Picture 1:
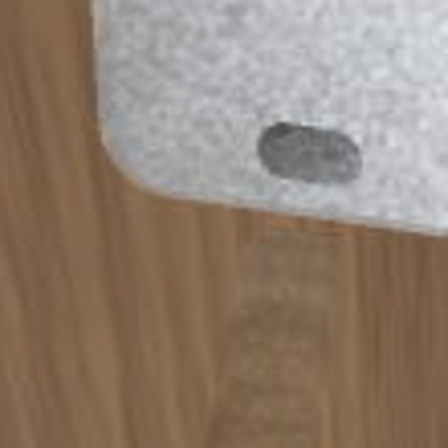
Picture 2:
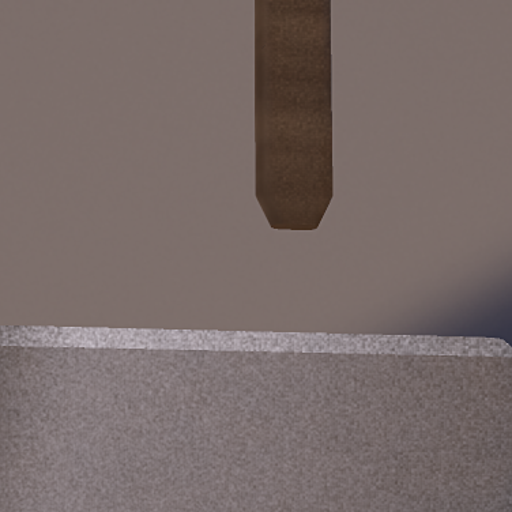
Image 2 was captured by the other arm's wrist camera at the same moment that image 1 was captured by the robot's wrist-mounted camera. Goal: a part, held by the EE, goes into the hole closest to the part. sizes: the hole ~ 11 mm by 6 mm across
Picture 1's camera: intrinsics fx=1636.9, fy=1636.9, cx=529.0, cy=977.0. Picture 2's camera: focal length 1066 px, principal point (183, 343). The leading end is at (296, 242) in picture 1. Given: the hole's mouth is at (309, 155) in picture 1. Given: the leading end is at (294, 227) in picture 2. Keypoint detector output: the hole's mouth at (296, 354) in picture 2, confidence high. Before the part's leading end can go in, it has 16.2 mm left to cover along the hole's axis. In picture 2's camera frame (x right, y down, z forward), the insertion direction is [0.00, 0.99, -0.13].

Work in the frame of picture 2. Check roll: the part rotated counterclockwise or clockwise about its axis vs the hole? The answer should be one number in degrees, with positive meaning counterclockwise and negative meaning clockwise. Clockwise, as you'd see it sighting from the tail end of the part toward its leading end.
0
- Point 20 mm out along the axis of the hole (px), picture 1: (293, 260)
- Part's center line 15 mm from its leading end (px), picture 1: (282, 329)
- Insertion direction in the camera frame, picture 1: [0.00, -0.81, 0.59]
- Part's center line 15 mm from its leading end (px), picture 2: (293, 112)
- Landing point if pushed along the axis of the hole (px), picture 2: (295, 355)
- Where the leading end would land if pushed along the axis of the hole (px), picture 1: (309, 158)
